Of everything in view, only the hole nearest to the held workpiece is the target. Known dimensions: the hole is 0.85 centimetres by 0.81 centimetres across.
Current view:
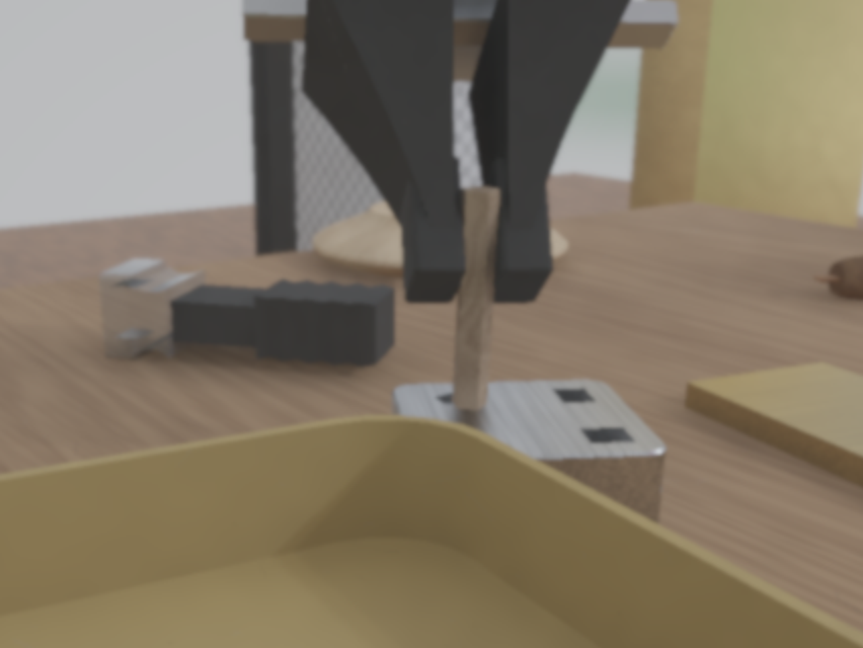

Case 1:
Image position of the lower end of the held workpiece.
(468, 404)

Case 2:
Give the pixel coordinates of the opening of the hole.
(455, 398)

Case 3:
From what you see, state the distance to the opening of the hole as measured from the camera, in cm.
24.8 cm

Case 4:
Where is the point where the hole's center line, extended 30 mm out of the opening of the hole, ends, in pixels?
(459, 253)

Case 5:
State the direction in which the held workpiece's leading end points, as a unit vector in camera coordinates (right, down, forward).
[-0.02, 0.92, 0.38]

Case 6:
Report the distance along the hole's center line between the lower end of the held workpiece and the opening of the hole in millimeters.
0.3 mm

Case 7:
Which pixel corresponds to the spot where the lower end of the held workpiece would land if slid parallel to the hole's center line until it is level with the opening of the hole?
(468, 405)

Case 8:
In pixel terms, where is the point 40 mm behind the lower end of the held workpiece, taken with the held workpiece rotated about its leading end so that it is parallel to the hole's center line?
(475, 204)

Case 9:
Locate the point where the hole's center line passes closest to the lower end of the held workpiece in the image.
(455, 397)

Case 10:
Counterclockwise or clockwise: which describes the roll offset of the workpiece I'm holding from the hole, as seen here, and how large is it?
Clockwise, 18°.

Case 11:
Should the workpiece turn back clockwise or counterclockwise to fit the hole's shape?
counterclockwise

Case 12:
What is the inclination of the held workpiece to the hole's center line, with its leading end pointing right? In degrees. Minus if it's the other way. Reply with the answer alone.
-1

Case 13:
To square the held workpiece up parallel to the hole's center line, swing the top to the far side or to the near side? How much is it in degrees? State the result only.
Far side, 1°

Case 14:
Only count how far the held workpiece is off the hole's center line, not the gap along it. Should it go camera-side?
No.

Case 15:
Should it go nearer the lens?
No
